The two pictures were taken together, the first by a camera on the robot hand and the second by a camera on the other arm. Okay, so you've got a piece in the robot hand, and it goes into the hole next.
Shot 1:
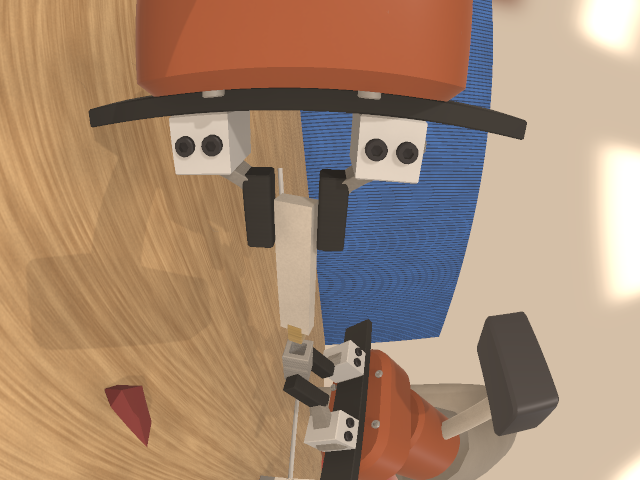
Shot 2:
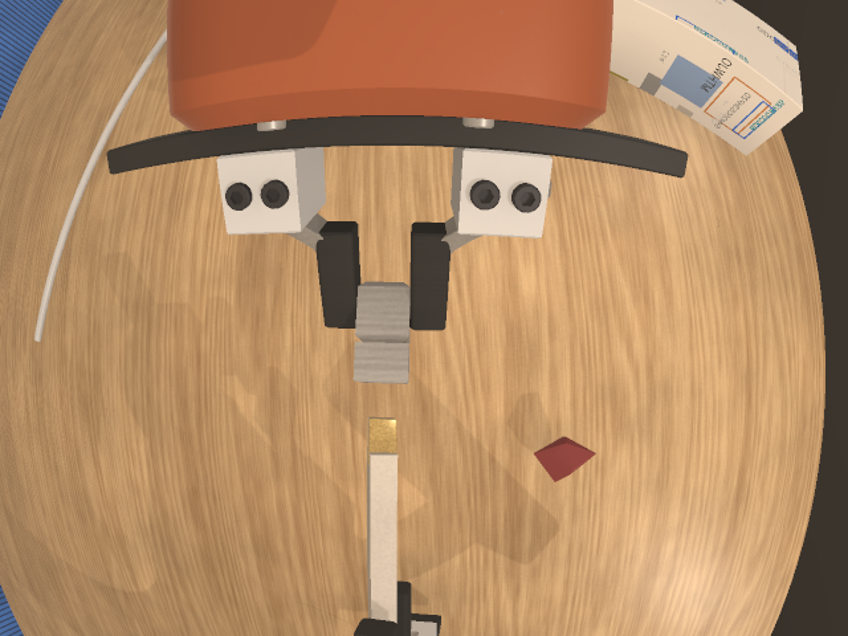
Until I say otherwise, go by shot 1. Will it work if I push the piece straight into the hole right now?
No. Twist the piece 10 degrees counterclockwise, as seen from its rear end. Then guide it straight in.
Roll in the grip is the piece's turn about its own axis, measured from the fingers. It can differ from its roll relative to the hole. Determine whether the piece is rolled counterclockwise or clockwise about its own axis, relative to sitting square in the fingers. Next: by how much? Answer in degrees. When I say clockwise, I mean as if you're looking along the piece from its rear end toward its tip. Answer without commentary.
clockwise, 19 degrees
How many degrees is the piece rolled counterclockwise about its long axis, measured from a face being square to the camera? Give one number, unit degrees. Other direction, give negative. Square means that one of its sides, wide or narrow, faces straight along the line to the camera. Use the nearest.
-24
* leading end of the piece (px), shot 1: (297, 337)
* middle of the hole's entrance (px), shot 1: (298, 348)
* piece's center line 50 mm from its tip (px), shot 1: (296, 245)
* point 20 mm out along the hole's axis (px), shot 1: (297, 320)
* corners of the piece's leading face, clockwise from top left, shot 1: (293, 330), (307, 334), (301, 344), (287, 340)
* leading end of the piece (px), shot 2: (382, 418)
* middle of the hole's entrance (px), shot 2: (382, 382)
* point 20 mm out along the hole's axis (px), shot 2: (381, 463)
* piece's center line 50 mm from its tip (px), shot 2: (381, 599)
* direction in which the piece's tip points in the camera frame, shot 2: [0.02, -0.98, 0.21]
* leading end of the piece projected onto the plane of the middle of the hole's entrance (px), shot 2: (383, 382)
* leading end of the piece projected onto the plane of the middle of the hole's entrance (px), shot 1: (297, 348)
